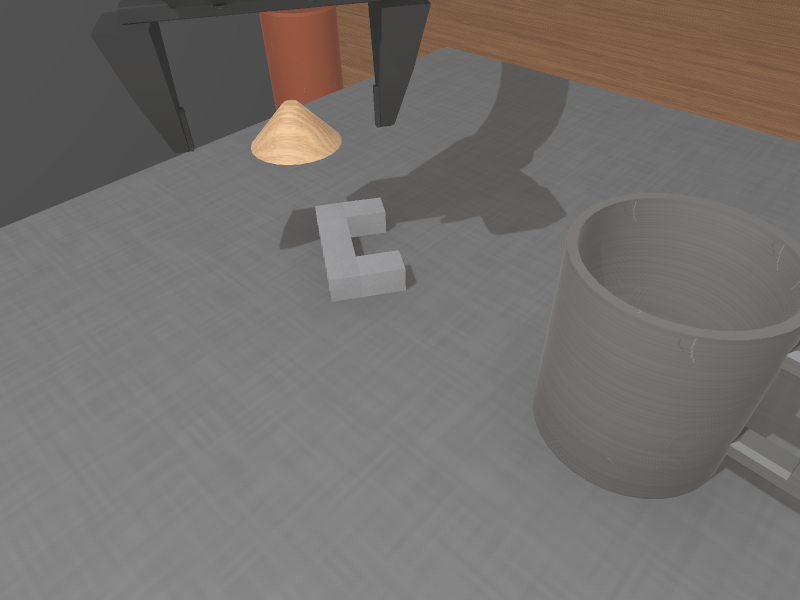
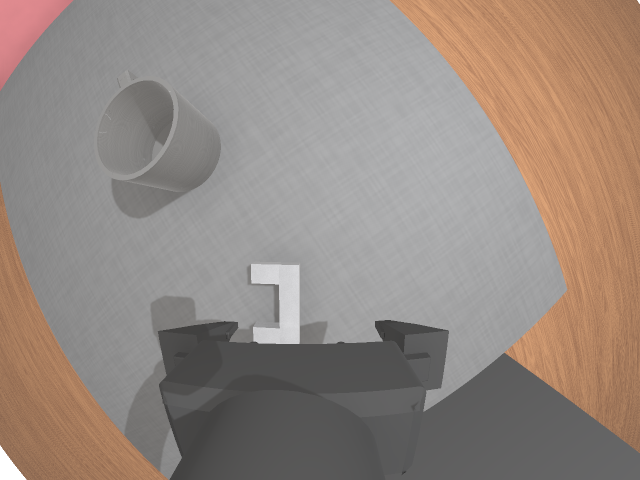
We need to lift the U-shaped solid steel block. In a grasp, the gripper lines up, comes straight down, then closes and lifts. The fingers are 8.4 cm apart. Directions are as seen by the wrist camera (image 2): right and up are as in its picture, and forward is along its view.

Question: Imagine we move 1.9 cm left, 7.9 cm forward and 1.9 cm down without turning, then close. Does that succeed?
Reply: Yes
